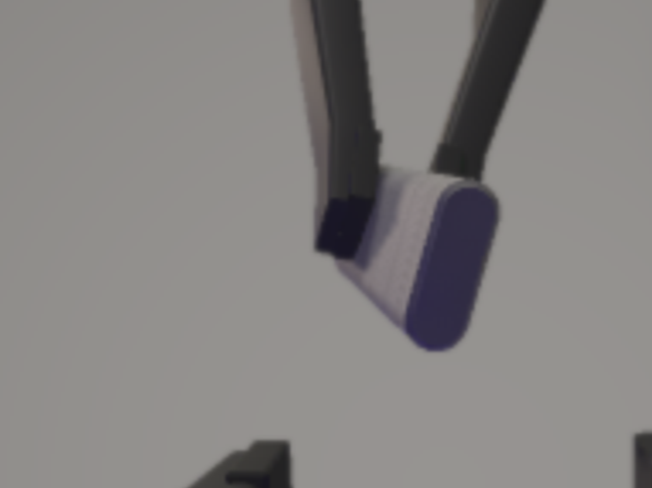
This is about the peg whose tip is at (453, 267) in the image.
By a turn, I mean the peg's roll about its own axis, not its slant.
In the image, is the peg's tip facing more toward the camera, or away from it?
toward

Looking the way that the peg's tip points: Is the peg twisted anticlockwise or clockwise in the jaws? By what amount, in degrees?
4° anticlockwise

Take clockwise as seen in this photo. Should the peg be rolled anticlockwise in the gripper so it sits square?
yes

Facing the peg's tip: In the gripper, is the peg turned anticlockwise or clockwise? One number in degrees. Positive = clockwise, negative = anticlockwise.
4
